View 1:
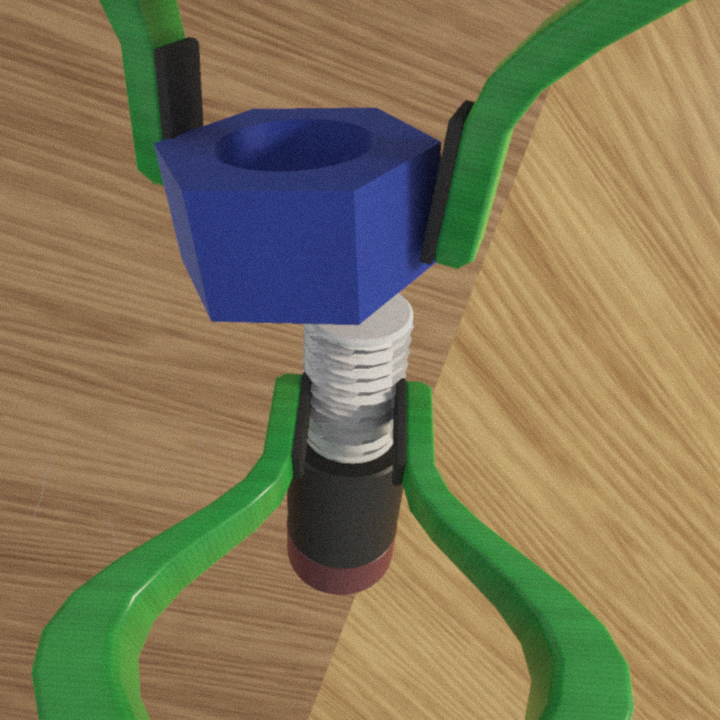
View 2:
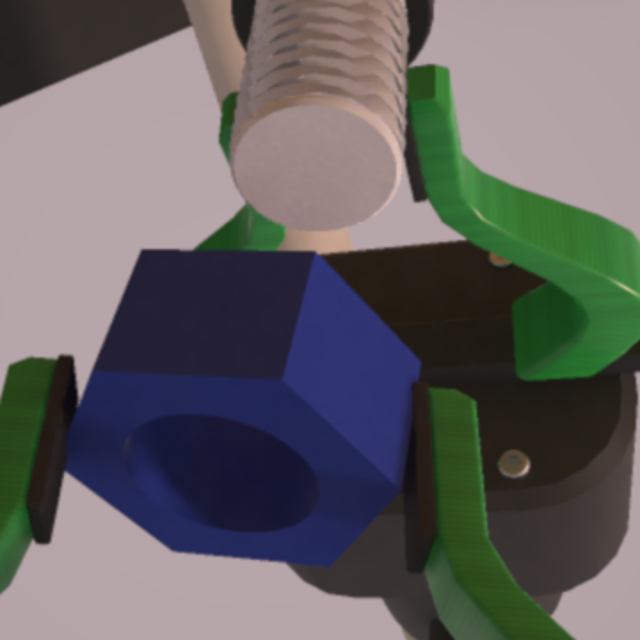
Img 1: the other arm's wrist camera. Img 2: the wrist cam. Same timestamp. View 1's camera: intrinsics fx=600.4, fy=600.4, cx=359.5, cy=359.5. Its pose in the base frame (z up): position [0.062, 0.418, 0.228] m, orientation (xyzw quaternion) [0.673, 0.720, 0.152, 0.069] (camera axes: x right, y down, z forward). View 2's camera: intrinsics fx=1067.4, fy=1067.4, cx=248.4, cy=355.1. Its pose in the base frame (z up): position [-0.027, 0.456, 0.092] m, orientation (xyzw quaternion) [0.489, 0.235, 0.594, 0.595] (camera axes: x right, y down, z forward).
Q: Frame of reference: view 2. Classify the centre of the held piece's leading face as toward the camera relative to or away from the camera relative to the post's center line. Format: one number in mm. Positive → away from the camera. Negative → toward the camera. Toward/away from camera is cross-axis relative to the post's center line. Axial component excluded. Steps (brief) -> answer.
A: View 2: leading end at (255, 353), post at (314, 171)
View 1: leading end at (306, 262), post at (359, 307)
Let g be the gap along the axis, d the offset away from view 2's camera, and s the offset to the right in view 2
s ≈ -4.1 mm
In view 2 it looks 20.5 mm out along the axis: 0.65 g + 0.76 d + 0.02 s = 20.5
In view 1 it looks 5.9 mm out along the axis: 0.82 g - 0.54 d - 0.17 s = 5.9
Solving: g = 15.5 mm, d = 13.9 mm
=> 13.9
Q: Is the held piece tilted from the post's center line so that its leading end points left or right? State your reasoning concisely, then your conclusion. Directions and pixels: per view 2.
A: Leading end at (255, 353)
10 mm back along its center line: (235, 423)
If it were straight, that would be at (245, 425)
The difference has a component of 10.3 px left
At about 9.41 px/mm, that's 10.3 / 9.41 = 1.1 mm
Its rear end leans asin(1.1 / 10) = 6° that way, so its leading end points right
=> right
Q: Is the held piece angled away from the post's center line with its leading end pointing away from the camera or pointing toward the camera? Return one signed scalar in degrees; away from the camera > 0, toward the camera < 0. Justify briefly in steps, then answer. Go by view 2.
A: If it were straight, the held piece would be seen about 51° from end-on
It's seen about 51° from end-on
Its rear end leans 51 - 51 = 0°
=> 0
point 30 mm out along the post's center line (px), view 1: (372, 136)
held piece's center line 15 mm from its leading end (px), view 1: (295, 158)
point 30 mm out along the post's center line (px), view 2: (292, 383)
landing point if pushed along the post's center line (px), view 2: (268, 255)
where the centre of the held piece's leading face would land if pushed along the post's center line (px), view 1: (305, 346)
